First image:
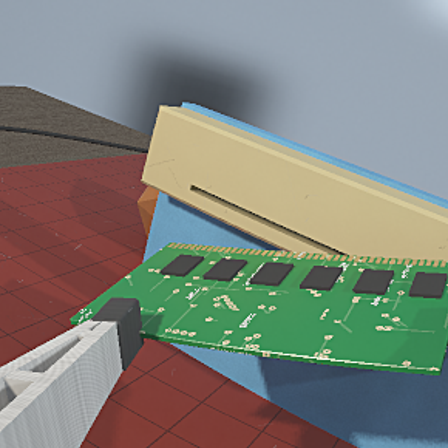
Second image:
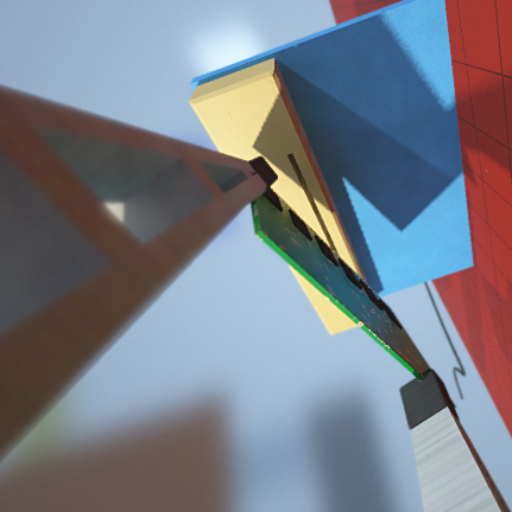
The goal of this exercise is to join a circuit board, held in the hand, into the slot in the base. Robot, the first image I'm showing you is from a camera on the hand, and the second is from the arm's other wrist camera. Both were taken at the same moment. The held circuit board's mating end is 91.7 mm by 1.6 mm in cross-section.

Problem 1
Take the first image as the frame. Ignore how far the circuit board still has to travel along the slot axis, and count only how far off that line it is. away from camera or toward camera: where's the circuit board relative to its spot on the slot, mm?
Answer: toward camera, 5.5 mm

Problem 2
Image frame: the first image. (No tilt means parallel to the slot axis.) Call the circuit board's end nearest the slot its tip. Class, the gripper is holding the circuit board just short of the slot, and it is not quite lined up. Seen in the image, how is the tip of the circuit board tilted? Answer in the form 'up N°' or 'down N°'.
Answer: up 16°

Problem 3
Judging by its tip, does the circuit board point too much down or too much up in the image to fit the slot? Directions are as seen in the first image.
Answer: up

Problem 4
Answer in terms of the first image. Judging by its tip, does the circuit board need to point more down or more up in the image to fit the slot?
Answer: down

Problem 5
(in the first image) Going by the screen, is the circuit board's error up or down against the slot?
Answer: The error is down on the screen.

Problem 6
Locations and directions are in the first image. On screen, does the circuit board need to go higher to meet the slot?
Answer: Yes

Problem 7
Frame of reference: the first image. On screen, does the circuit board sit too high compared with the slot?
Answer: No

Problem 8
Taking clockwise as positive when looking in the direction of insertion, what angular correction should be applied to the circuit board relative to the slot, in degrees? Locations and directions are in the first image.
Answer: 17°
